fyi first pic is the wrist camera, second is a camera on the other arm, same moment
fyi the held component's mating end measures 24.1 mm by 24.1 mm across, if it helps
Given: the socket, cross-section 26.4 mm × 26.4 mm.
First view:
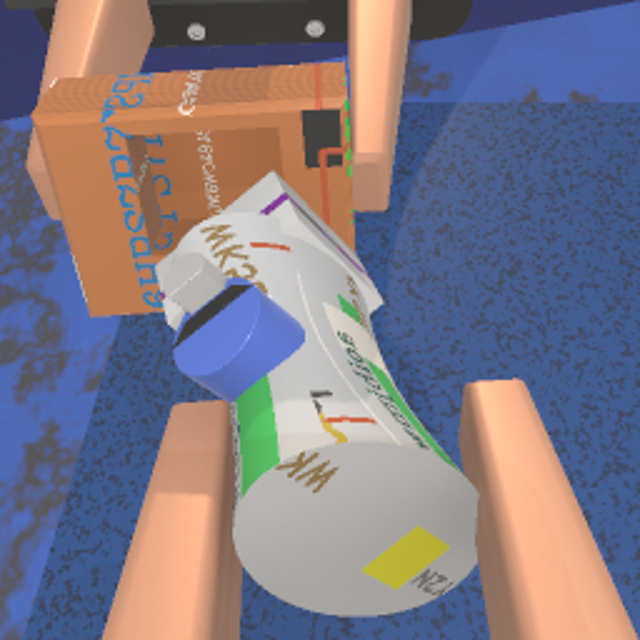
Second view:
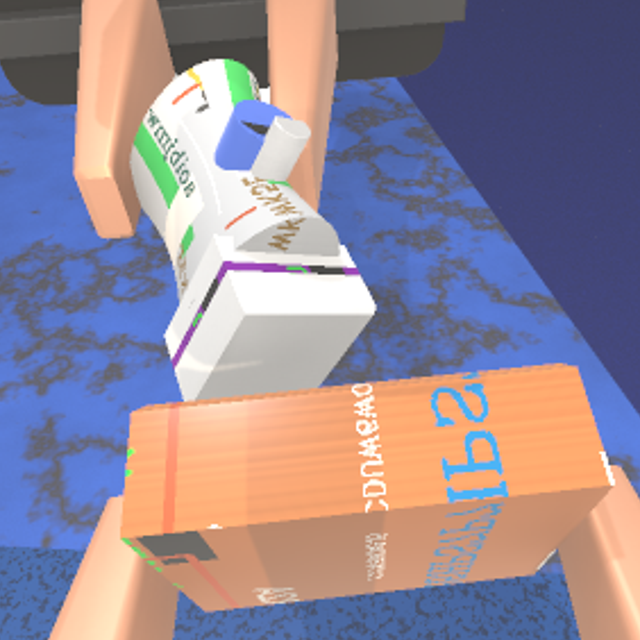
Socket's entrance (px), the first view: (212, 194)
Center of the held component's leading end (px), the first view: (258, 255)
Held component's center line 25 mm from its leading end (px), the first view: (301, 360)
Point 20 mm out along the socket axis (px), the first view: (198, 265)
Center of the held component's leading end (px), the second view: (282, 360)
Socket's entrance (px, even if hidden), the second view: (347, 435)
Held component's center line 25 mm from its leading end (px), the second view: (236, 246)
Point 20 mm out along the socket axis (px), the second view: (335, 316)
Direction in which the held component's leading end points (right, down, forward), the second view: [0.38, 0.75, -0.54]
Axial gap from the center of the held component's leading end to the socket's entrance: 15 mm
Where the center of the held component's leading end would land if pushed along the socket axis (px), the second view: (287, 449)
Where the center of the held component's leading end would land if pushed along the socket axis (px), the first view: (263, 205)
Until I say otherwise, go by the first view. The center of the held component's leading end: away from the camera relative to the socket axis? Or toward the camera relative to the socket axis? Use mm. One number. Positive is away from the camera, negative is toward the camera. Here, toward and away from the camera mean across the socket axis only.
1
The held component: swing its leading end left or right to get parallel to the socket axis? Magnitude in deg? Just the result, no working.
16.7 deg right
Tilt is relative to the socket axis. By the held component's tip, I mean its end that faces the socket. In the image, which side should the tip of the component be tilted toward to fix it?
Right
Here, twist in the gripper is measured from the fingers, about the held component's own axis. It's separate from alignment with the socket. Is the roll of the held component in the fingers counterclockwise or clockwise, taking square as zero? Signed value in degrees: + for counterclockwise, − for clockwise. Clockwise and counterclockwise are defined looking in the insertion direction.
31.9
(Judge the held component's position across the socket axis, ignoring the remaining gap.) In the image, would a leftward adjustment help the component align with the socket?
Yes
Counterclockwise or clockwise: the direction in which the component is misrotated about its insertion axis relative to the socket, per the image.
counterclockwise
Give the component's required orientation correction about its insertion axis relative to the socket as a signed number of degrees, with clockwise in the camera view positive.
32.0°
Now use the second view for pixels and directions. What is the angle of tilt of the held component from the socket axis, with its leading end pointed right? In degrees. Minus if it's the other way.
16.9
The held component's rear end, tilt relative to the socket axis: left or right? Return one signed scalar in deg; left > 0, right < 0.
16.9
